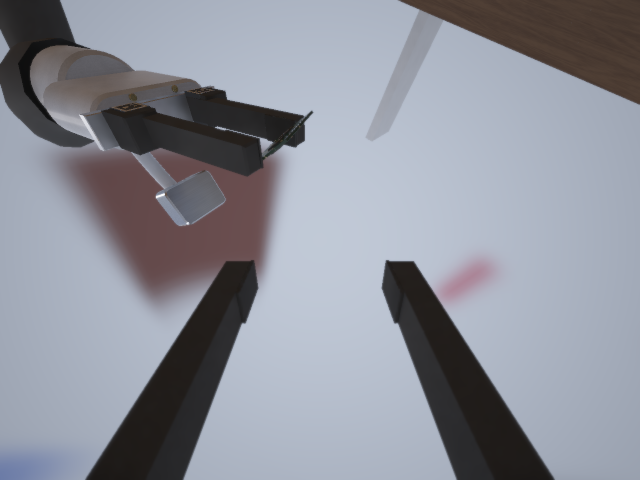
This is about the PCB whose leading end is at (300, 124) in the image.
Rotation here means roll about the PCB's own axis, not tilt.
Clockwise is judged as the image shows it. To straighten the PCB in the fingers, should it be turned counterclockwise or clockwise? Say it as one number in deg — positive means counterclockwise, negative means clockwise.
-11
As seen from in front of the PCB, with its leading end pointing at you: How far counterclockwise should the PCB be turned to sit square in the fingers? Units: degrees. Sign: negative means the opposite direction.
-11
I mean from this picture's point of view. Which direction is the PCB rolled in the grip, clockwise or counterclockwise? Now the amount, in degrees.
counterclockwise, 11°
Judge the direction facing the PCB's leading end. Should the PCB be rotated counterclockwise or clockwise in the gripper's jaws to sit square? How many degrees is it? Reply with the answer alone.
clockwise, 11°
